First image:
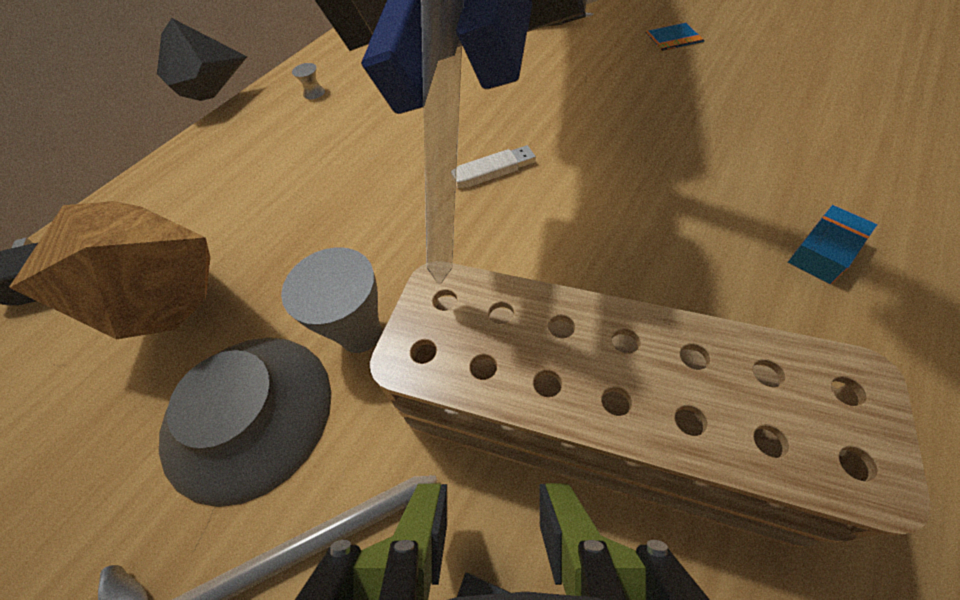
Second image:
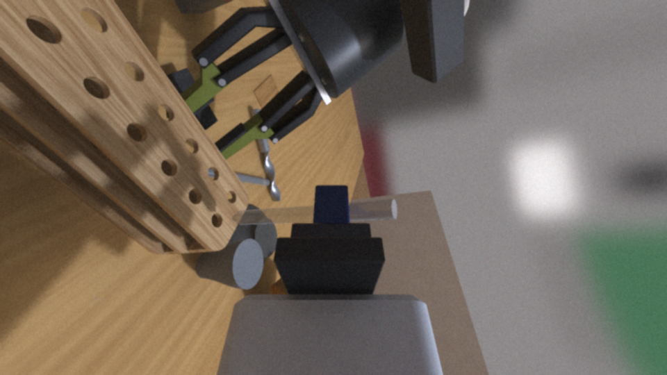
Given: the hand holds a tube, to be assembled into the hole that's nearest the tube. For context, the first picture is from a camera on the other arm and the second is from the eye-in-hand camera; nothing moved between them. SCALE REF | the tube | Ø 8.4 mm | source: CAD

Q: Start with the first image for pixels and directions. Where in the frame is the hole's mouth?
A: [444, 299]
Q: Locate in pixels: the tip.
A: [439, 281]
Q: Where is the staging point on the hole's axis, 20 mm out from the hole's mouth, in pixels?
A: [435, 266]
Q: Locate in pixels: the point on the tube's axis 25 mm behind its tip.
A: [440, 224]
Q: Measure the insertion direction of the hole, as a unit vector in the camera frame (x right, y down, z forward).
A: [0.08, 0.54, 0.84]
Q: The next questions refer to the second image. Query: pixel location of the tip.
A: [232, 218]
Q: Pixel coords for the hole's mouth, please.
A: [217, 220]
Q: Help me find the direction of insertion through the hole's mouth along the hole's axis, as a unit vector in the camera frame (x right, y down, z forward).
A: [-0.95, 0.13, 0.29]
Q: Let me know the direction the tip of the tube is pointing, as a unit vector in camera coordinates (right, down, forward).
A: [-0.87, 0.10, 0.48]
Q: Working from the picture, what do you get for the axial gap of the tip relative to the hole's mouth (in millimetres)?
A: 11.9
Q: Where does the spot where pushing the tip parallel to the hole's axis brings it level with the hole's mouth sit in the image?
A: [217, 219]
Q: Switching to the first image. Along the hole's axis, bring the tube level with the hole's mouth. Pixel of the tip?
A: [444, 300]
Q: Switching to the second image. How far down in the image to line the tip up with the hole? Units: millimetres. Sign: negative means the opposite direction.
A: 0.2
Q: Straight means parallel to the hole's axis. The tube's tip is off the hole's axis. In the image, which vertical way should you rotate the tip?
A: Down
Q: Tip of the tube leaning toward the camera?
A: No
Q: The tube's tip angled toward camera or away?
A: away
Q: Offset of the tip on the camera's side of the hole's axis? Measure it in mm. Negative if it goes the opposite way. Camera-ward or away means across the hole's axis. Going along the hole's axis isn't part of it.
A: -0.2
